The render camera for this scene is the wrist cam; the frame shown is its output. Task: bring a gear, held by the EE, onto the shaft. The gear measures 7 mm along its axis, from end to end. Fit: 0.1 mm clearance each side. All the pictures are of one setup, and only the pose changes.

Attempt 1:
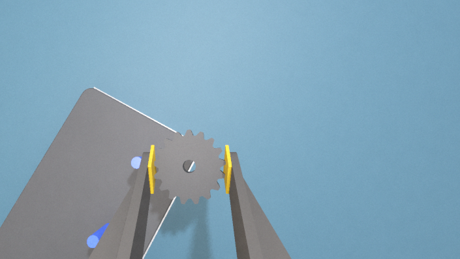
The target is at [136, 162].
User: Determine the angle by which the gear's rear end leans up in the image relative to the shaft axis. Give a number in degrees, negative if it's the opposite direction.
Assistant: -1
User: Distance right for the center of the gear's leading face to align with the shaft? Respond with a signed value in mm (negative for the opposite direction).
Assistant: -28.0
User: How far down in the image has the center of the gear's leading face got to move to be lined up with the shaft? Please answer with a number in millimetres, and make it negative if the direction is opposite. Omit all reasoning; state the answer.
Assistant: -1.2

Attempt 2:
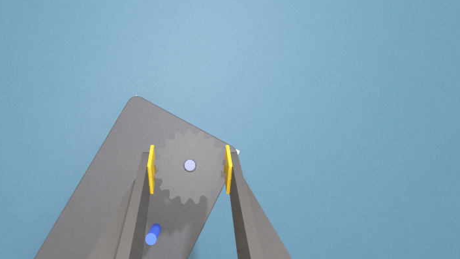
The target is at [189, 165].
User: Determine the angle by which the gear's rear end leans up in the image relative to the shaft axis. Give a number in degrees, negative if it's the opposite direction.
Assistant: 0
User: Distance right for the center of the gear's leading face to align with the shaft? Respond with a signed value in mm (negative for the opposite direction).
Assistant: 0.0
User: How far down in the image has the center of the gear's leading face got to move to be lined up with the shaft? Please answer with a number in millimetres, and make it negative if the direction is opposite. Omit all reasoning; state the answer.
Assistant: 0.0

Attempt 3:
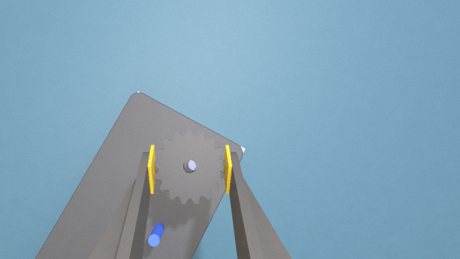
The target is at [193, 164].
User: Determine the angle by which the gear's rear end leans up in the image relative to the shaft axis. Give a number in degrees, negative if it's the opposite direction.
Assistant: -2
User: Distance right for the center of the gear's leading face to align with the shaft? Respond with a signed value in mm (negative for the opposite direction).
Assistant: 2.0
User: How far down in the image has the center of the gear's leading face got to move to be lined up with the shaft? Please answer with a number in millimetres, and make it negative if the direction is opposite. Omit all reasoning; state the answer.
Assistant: 0.0

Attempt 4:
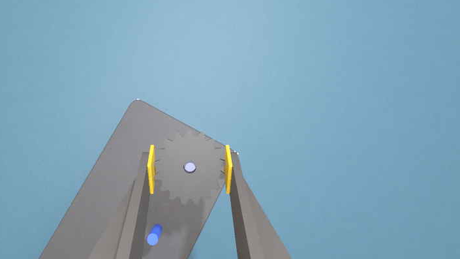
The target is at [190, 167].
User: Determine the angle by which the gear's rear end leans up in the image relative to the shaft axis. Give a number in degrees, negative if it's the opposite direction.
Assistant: -6
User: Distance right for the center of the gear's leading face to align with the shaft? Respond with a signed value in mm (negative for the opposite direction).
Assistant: 0.1
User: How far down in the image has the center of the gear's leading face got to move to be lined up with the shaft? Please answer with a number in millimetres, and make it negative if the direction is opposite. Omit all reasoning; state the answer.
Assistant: 2.0
